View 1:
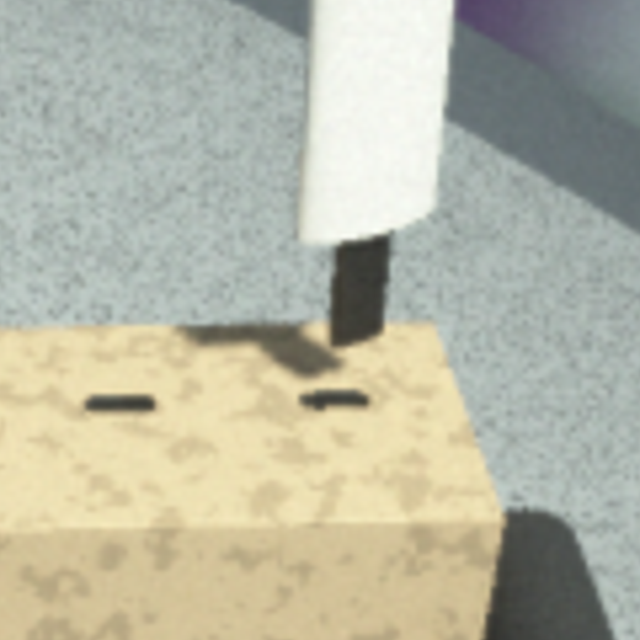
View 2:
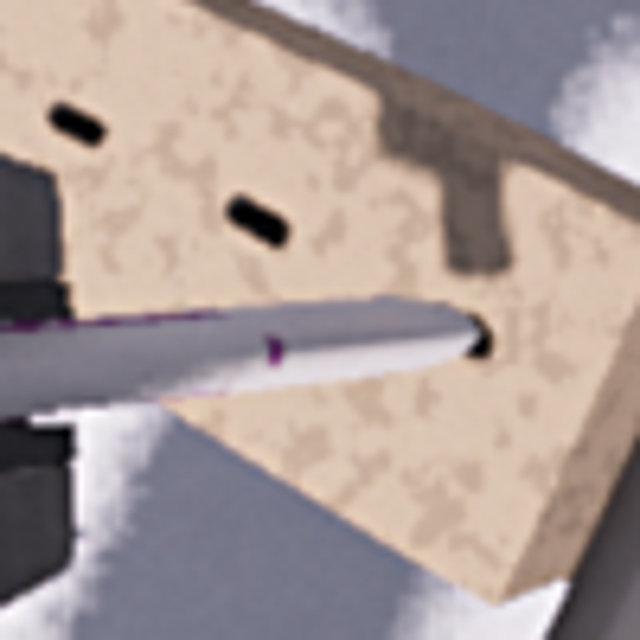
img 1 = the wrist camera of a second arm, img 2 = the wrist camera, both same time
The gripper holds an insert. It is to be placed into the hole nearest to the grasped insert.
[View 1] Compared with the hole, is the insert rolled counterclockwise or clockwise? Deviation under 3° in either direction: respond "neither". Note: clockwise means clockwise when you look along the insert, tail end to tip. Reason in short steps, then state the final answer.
Across its tip, its midline runs from (329, 346) to (380, 329)
Matched to the hole, that would run from (323, 338) to (386, 337)
So it's rolled about 28° counterclockwise
Answer: counterclockwise
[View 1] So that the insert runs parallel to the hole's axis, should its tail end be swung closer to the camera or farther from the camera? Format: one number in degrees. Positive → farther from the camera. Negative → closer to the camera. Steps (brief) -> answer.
If it were straight, the insert would be seen about 58° from end-on
It's seen about 58° from end-on
Its tail end leans 58 - 58 = 0°
Answer: 0
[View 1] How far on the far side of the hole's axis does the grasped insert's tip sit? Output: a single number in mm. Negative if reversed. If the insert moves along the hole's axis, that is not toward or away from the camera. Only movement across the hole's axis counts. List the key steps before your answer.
View 1: tip at (354, 337), hole at (335, 399)
View 2: tip at (451, 326), hole at (458, 330)
Let g be the gap along the axis, d the offset away from view 1's camera, and s the offset to the right in view 1
s ≈ 1.0 mm
In view 1 it looks 4.7 mm out along the axis: 0.83 g + 0.55 d = 4.7
In view 2 it looks 0.4 mm out along the axis: 0.42 g - 0.63 d - 0.66 s = 0.4
Solving: g = 4.7 mm, d = 1.5 mm
Answer: 1.5
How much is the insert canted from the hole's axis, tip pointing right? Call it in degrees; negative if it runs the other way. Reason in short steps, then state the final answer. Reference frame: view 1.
Tip at (354, 337)
20 mm back along its center line: (376, 87)
If it were straight, that would be at (376, 87)
The difference has a component of 0.0 px left
At about 14.75 px/mm, that's 0.0 / 14.75 = 0.0 mm
Its tail end leans asin(0.0 / 20) = 0° that way
Answer: 0
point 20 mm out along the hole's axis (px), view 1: (356, 157)
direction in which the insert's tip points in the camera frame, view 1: [0.02, 0.80, 0.60]
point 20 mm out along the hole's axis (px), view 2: (304, 347)
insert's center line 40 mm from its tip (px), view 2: (61, 364)
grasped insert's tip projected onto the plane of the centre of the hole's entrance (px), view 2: (483, 323)
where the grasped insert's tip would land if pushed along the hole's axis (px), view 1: (349, 390)
